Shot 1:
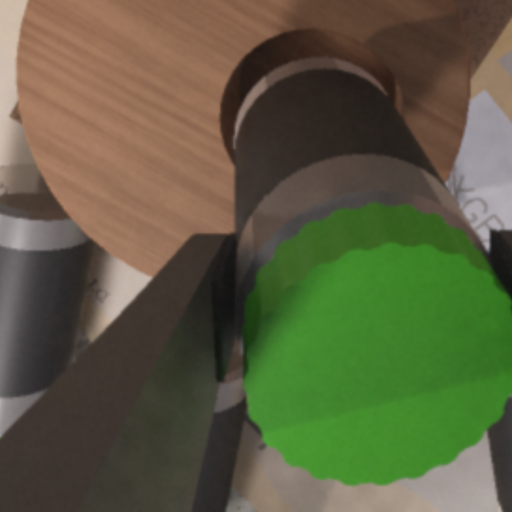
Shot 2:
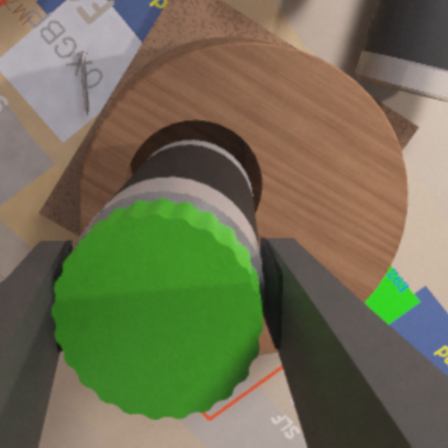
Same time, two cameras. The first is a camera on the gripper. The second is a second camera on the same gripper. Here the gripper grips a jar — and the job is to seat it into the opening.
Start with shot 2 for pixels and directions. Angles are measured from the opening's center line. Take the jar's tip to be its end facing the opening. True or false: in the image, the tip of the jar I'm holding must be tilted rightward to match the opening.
False
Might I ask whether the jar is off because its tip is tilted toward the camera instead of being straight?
No
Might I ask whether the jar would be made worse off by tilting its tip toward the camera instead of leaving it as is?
No
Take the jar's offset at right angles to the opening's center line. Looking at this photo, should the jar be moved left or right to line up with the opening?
It should be moved right.
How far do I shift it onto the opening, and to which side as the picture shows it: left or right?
2 mm to the right
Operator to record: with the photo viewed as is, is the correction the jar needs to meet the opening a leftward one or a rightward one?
Rightward
